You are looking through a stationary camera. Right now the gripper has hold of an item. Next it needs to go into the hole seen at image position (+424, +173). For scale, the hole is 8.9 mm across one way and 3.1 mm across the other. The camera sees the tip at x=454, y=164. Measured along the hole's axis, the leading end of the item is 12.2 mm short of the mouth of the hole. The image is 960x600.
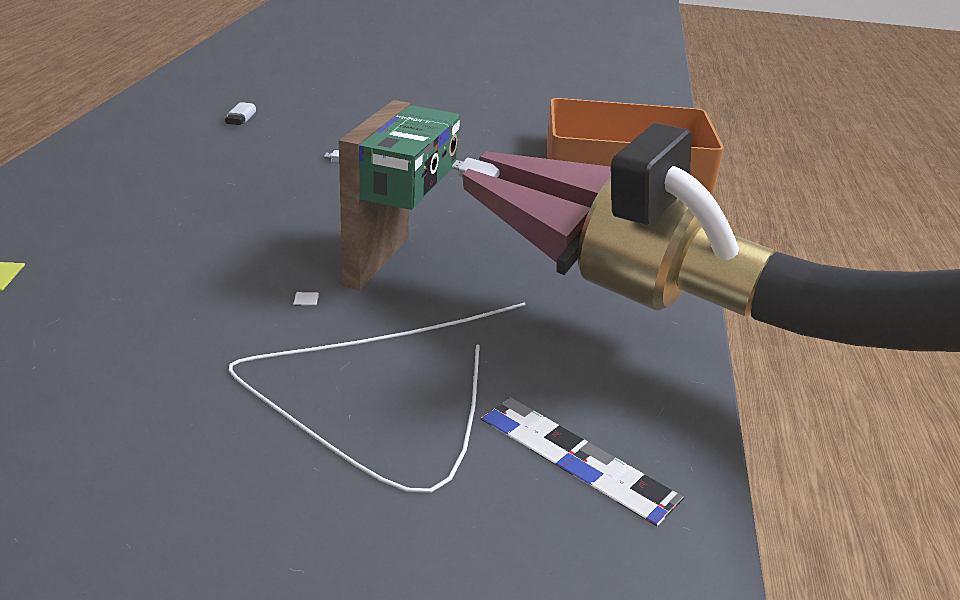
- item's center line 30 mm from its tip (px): x=493, y=174
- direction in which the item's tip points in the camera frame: [-0.88, -0.29, 0.37]
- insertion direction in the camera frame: [-0.94, -0.22, 0.24]
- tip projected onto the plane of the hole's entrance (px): x=437, y=161

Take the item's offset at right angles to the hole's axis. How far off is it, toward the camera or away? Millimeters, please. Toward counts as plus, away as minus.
-22 mm

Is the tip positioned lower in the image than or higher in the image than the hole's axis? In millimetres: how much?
higher, 10 mm

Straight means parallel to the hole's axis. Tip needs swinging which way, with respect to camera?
Toward the camera.

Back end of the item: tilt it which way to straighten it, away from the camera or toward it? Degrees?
Away from the camera, 8°

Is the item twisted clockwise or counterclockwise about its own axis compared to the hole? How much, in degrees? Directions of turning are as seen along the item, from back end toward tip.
Hard to tell from this view: somewhere between 8° counterclockwise and 46° counterclockwise. I'd look again from closer, or from another side.

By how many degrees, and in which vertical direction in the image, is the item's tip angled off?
4° up

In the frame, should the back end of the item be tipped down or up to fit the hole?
up
